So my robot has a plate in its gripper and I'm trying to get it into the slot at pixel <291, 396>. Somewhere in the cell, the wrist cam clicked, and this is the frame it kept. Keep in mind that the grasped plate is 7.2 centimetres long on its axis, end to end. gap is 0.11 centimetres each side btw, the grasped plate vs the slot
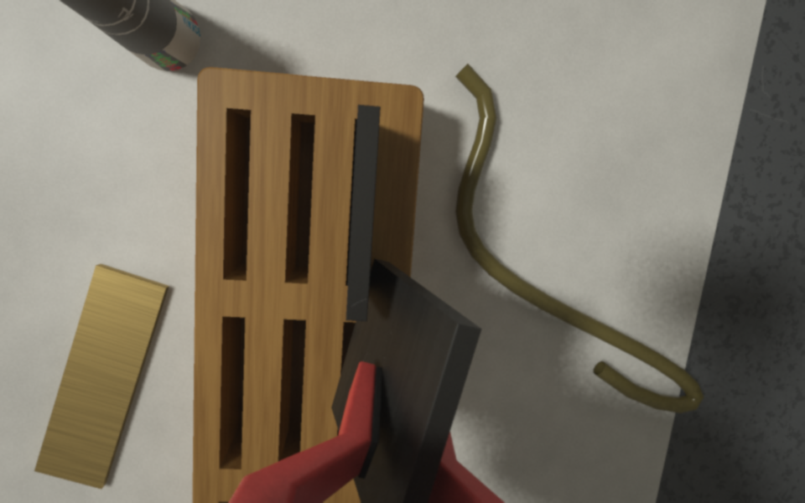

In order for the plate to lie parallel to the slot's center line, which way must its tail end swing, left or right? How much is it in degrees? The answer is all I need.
Left, 10.8 deg
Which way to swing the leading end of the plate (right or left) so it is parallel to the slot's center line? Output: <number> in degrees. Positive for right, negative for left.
10.8
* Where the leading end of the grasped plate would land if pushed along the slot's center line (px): (360, 332)
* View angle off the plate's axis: 21.5 deg
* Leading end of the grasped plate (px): (360, 335)
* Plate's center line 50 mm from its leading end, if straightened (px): (360, 402)
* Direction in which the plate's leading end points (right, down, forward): [-0.27, -0.16, 0.95]
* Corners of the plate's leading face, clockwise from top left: (374, 258), (389, 262), (346, 409), (331, 407)
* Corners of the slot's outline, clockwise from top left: (283, 319), (306, 320), (299, 470), (277, 470)
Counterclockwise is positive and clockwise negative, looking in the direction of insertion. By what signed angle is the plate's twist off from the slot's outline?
-12.7°
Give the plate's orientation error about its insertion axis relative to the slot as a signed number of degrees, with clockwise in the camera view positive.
12.7°
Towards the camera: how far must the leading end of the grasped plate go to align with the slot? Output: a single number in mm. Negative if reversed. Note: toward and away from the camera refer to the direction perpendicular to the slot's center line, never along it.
-25.8
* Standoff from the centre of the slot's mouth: 3.2 mm
